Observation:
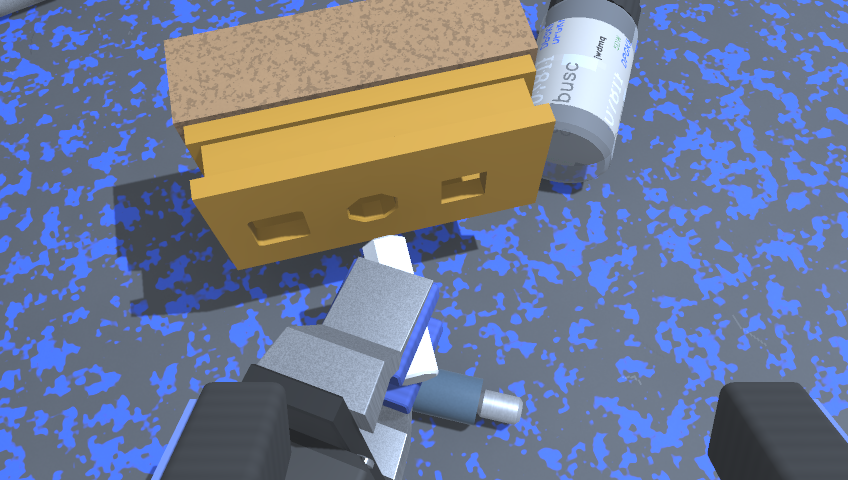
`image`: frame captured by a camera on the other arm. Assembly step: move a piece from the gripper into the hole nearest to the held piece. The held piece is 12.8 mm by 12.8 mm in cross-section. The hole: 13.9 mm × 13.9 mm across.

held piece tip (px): [383, 243]
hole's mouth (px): [372, 208]
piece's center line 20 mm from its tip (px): [398, 306]
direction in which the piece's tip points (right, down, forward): [-0.24, -0.91, 0.34]
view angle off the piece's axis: 69°
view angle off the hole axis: 62°
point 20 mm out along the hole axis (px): [387, 268]
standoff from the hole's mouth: 0.0091 m
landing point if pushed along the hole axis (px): [377, 216]
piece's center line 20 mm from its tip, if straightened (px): [398, 304]
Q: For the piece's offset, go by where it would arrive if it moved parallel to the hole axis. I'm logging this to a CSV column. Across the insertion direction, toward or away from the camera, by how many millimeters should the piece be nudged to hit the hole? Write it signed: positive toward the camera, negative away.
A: 6.0
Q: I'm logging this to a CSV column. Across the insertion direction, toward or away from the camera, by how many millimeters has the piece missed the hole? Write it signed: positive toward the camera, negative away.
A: -6.0
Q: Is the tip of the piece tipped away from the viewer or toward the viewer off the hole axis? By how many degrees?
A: 5° toward
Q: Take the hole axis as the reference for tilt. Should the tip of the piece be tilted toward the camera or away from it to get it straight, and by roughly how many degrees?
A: Away from the camera, 5°
